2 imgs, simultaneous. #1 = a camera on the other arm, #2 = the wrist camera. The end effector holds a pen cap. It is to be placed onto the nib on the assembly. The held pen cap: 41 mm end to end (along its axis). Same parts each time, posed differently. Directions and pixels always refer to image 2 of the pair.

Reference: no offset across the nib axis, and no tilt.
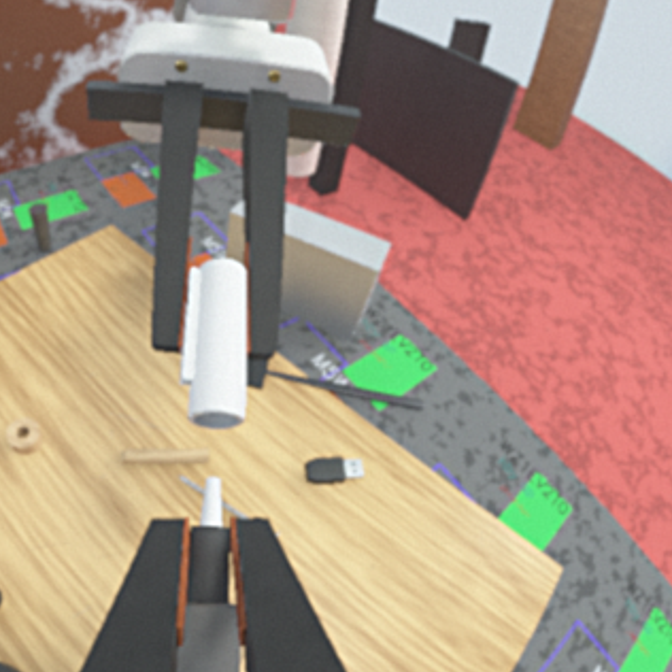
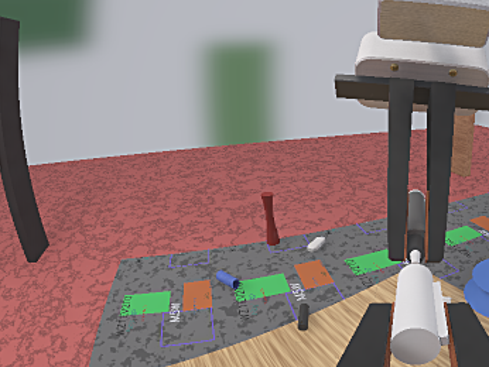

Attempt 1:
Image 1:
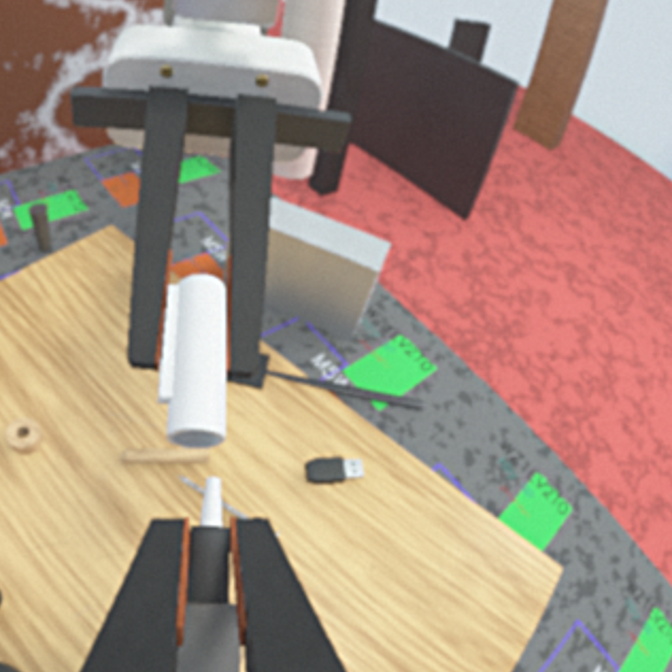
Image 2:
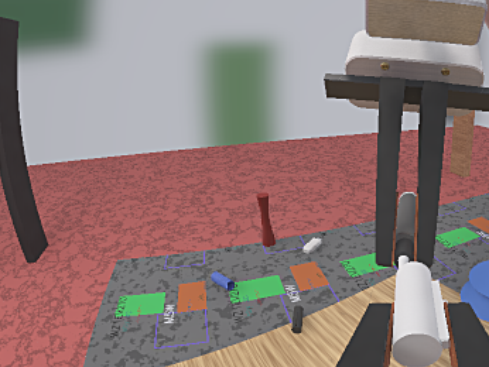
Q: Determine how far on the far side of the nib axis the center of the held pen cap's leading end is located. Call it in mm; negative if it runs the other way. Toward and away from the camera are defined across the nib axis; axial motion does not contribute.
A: -2
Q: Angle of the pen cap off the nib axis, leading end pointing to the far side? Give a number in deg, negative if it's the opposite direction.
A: -3
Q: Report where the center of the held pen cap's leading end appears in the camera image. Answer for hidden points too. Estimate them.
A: (413, 276)
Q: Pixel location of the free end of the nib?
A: (402, 270)

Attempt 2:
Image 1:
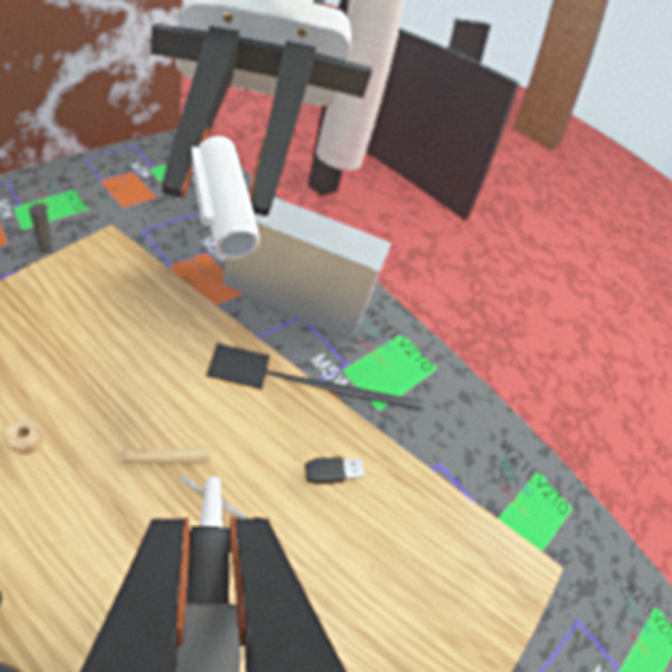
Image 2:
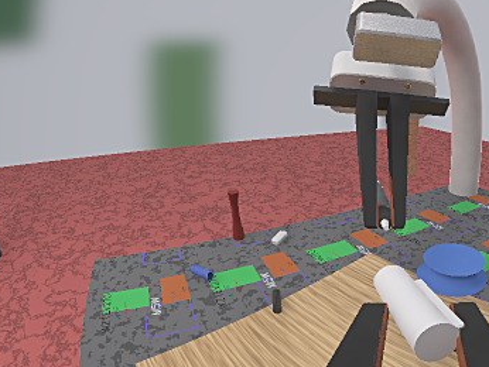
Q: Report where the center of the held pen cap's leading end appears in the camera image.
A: (390, 280)
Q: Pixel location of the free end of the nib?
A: (386, 228)

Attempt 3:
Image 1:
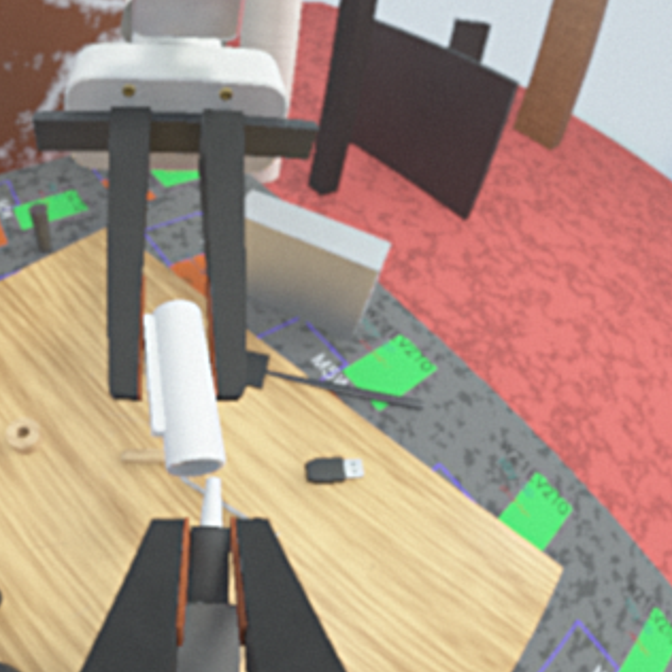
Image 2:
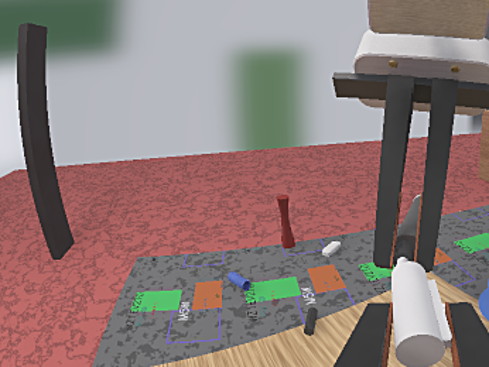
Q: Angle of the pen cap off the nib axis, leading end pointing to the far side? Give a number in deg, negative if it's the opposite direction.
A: -2
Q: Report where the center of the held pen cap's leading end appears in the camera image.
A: (408, 276)
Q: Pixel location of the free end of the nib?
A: (399, 272)

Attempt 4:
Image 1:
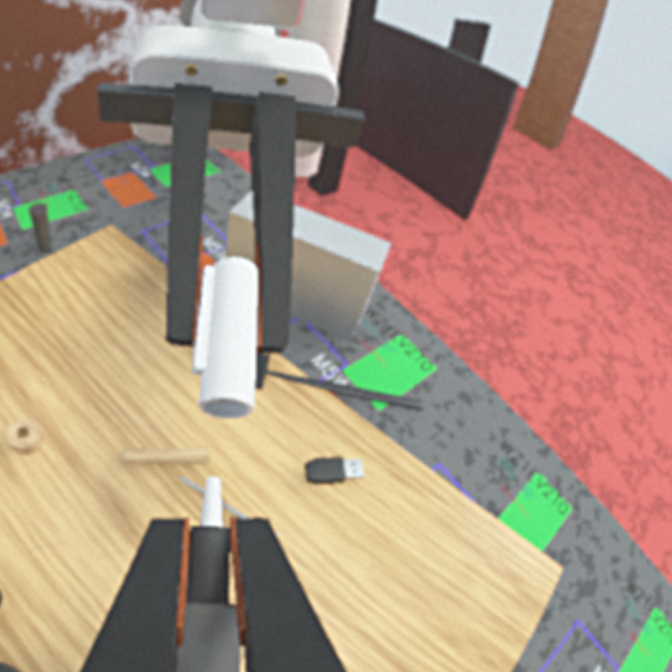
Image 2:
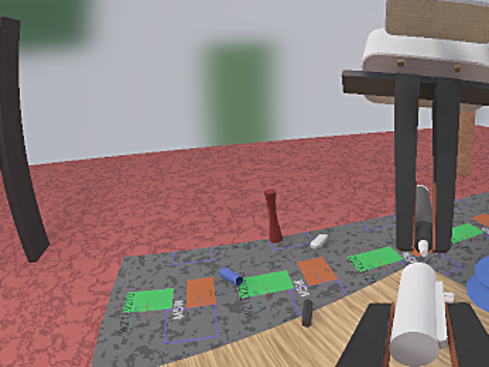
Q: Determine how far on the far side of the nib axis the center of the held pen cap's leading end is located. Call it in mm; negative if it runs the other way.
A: 2
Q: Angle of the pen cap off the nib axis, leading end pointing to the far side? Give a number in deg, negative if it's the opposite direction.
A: -2
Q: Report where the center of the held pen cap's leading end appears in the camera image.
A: (418, 277)
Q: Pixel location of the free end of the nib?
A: (423, 253)

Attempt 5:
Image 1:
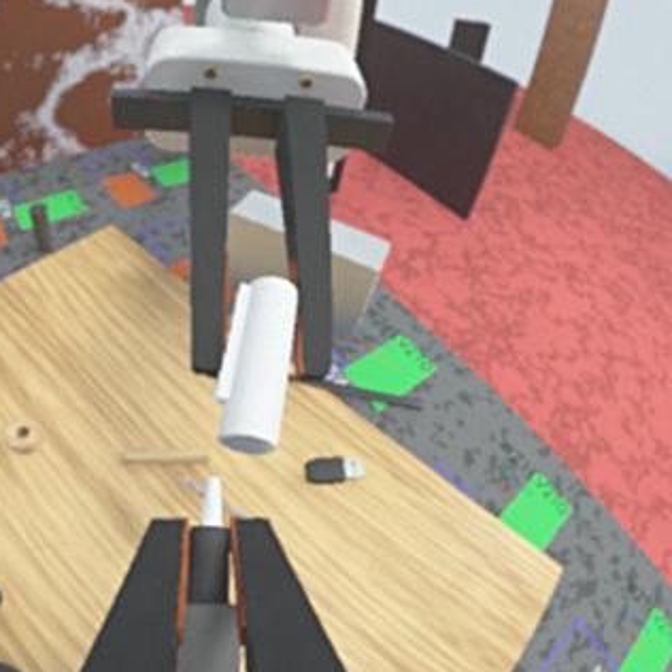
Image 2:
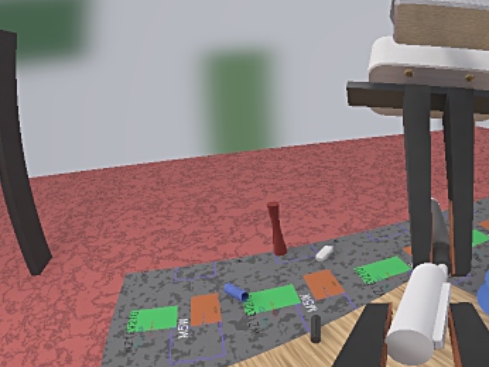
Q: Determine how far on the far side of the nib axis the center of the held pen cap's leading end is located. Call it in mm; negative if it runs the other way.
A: -5
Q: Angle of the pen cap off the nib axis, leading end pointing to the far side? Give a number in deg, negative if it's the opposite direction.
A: -1
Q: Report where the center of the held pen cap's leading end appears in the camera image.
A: (428, 278)
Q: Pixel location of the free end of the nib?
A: (444, 279)
